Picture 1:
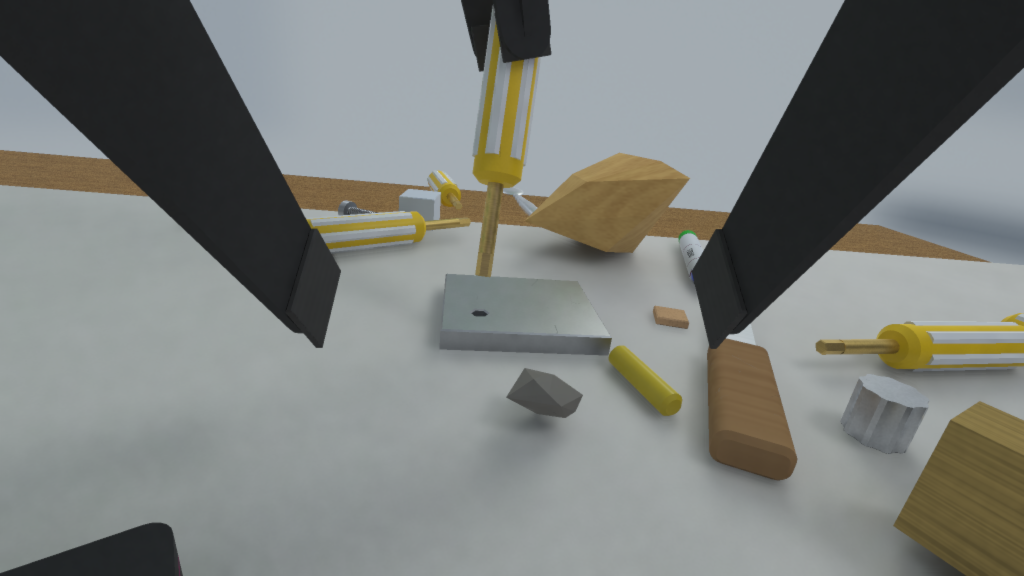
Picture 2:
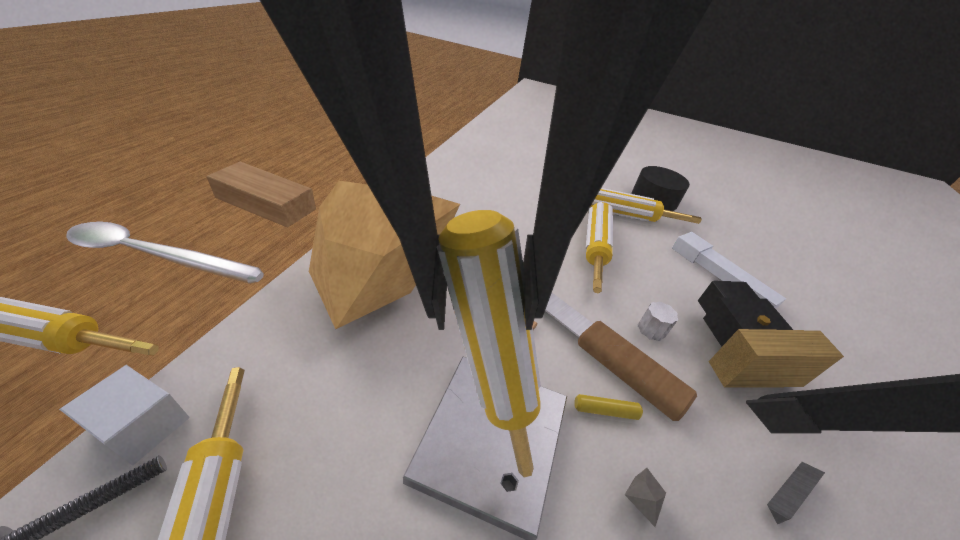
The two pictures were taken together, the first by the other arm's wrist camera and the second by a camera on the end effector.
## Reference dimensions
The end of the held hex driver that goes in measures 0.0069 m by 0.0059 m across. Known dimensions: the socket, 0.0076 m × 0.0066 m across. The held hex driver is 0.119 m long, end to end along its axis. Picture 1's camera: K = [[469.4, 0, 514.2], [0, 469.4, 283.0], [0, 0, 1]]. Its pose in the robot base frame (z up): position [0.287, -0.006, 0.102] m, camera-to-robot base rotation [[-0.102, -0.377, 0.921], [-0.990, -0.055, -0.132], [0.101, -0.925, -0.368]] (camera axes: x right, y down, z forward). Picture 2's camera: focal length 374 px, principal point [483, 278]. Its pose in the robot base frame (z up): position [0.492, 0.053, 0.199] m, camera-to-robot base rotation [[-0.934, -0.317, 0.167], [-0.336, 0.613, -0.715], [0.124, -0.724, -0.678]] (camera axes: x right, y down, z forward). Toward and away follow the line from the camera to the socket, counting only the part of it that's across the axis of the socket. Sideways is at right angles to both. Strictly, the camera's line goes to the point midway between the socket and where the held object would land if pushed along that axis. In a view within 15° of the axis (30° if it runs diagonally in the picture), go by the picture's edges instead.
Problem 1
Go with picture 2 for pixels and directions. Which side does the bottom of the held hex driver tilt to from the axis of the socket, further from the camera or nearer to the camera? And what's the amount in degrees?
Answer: 1 degree nearer

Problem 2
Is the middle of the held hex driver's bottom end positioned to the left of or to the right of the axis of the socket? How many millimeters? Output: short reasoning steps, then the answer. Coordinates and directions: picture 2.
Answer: Bottom at [526, 470], socket at [509, 482]
Gap along the axis ≈ 19.3 mm
Pushed straight in, it lands at [518, 486]
Its miss has a component of 9.4 px to the right
Scale that way ≈ 2.24 px/mm
Offset = 9.4 / 2.24 = 4.2 mm
Final answer: 4.2 mm right

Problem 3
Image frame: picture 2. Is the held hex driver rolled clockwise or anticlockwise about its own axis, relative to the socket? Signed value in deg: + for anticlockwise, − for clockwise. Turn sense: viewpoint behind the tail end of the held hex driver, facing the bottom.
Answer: -1

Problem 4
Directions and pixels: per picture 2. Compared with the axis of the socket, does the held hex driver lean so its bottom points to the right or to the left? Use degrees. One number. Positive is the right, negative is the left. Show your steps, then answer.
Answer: Bottom at [526, 470]
50 mm back along its center line: [510, 393]
If it were straight, that would be at [555, 416]
The difference has a component of 51.3 px to the left
At about 2.9 px/mm, that's 51.3 / 2.9 = 17.7 mm
Its tail end leans asin(17.7 / 50) = 21° that way, so its bottom points to the right
Final answer: 21
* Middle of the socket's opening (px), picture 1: [479, 312]
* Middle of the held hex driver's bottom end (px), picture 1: [482, 276]
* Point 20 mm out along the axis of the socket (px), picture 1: [483, 271]
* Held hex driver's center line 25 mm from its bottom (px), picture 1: [490, 218]
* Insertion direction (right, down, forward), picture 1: [-0.10, 0.92, 0.37]
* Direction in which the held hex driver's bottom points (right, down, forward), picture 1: [-0.14, 0.99, 0.02]
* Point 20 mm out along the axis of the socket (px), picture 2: [517, 465]
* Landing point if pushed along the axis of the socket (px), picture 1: [479, 316]

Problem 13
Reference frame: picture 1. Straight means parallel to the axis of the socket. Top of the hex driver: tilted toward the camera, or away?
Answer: Away

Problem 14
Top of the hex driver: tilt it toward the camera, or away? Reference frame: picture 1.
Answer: Toward
